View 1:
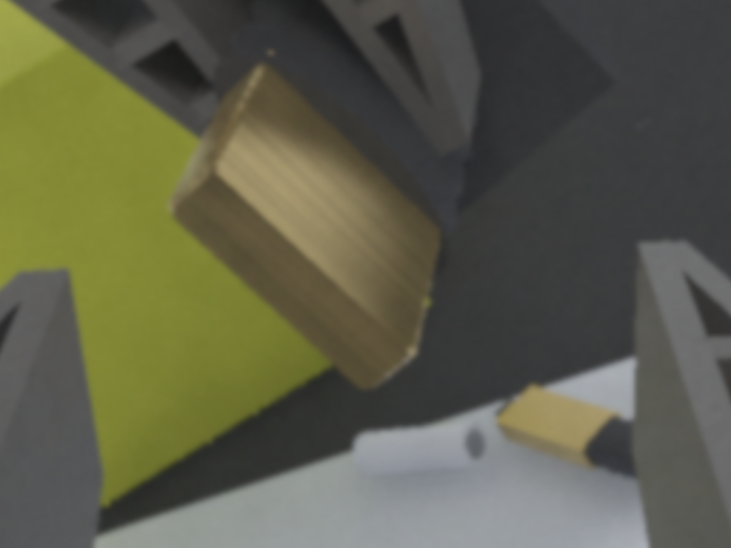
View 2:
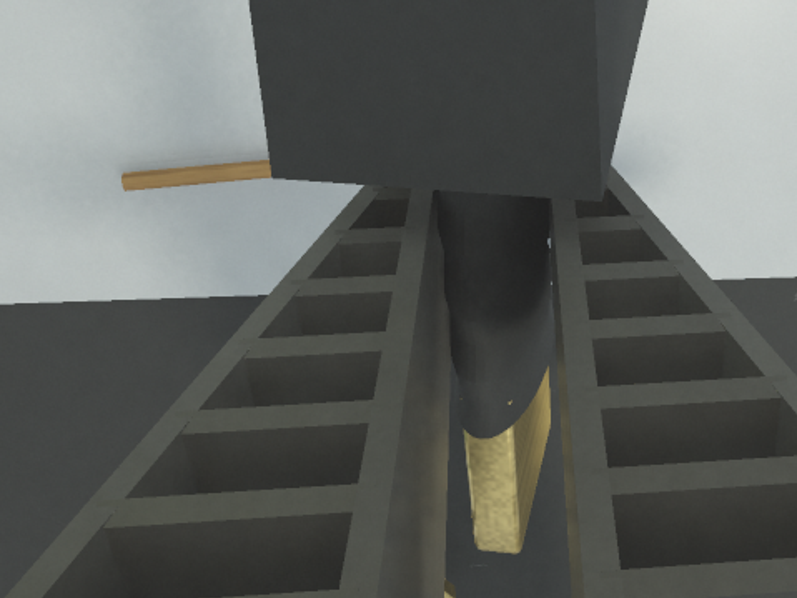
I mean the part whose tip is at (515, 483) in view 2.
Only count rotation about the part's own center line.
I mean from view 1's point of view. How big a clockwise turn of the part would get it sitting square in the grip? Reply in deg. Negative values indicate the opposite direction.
12
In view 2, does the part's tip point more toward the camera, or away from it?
Away
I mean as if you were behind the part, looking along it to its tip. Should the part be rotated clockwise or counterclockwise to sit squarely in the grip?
Counterclockwise
